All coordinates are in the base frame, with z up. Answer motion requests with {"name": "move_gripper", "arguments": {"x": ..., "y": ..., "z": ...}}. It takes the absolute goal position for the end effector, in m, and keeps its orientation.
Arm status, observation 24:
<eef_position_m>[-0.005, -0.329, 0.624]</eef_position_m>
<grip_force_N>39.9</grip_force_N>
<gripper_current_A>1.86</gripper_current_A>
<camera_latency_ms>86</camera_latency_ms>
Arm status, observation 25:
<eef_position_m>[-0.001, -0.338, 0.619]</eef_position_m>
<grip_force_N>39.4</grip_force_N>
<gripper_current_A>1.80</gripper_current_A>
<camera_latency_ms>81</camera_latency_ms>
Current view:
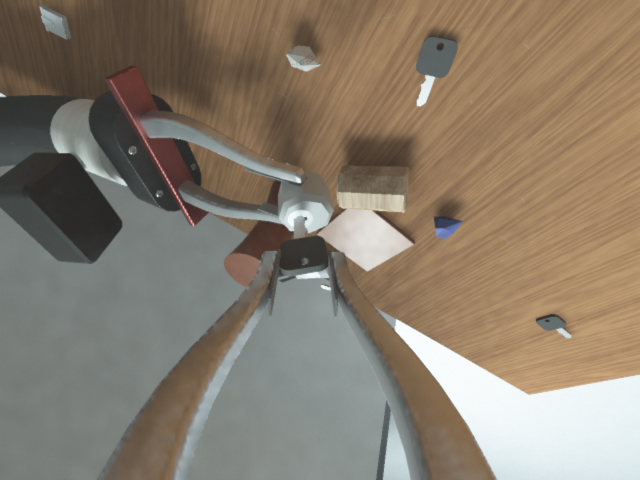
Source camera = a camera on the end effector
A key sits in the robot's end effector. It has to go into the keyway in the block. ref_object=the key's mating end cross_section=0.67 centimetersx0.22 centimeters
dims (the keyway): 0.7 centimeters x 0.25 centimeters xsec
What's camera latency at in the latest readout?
81 ms

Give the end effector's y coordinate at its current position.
-0.338 m

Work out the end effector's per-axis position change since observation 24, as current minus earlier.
[0.004, -0.009, -0.005]
